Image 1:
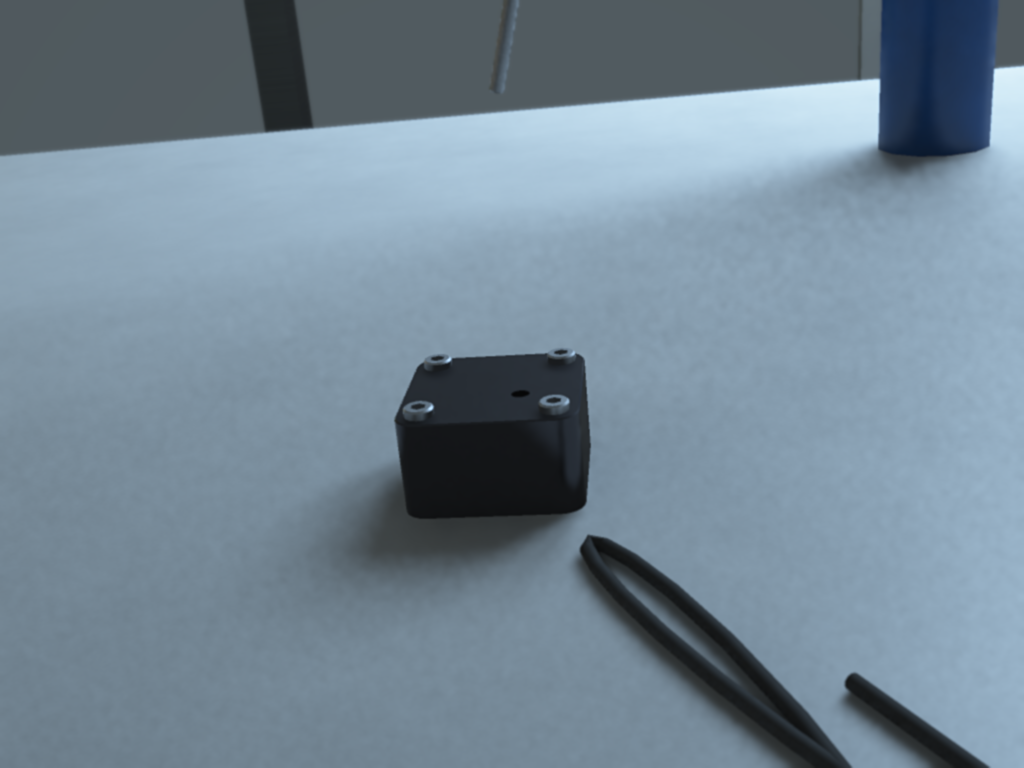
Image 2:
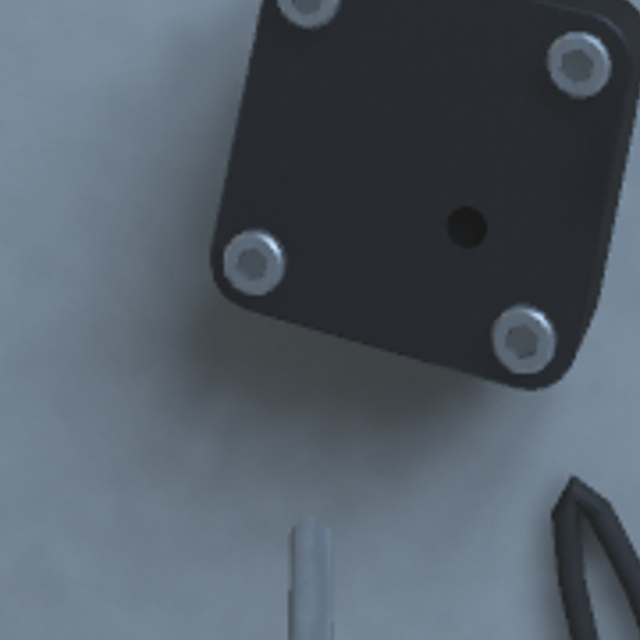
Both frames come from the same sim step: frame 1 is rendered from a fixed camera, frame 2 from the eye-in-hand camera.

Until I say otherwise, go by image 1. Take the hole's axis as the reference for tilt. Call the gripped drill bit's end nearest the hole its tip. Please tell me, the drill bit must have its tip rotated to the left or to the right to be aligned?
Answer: To the right.
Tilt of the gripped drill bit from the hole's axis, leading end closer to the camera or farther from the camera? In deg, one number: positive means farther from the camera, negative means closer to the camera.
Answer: 4.7
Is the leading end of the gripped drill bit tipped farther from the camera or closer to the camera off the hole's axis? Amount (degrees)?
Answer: 4.7° farther
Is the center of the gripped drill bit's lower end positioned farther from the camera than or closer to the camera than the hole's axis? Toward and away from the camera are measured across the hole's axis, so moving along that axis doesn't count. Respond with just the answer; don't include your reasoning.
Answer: Closer
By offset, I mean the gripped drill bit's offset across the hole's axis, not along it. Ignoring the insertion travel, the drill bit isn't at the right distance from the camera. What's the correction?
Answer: Move it farther from the camera.
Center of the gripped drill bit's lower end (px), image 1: (496, 91)
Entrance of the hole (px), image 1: (520, 393)
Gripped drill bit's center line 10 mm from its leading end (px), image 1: (504, 40)
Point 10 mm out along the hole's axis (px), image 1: (516, 351)
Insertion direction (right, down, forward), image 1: [0.09, 0.92, 0.37]
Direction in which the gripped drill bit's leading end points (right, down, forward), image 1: [-0.17, 0.88, 0.44]
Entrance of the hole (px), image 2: (466, 227)
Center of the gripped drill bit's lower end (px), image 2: (310, 536)
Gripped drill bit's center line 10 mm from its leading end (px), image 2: (310, 604)
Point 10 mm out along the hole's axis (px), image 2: (450, 247)
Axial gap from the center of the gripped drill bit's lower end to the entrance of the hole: 6.8 cm
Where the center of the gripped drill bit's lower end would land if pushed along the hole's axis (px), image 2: (467, 311)
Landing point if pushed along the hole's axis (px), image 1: (525, 408)
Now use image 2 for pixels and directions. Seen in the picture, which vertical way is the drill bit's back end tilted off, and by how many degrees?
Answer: Down, 5.8°
